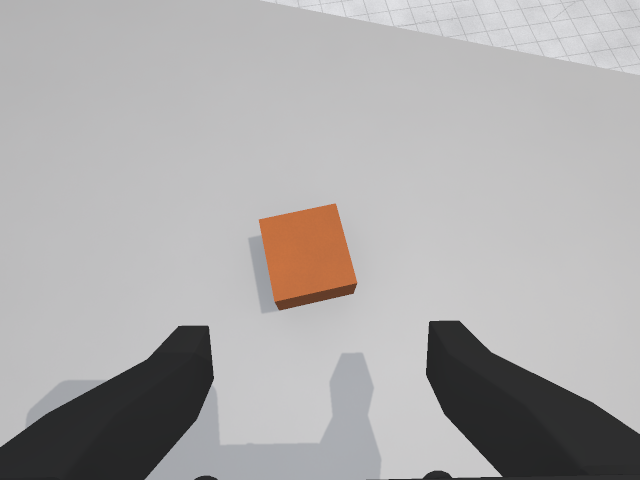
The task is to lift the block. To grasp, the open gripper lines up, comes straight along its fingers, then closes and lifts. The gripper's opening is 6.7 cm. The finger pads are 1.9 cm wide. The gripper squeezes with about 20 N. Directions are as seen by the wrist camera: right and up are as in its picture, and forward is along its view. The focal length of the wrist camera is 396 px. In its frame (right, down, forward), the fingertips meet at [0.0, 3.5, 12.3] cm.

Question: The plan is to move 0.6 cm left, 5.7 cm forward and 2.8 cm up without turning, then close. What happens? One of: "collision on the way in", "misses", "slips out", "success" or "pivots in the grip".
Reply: success
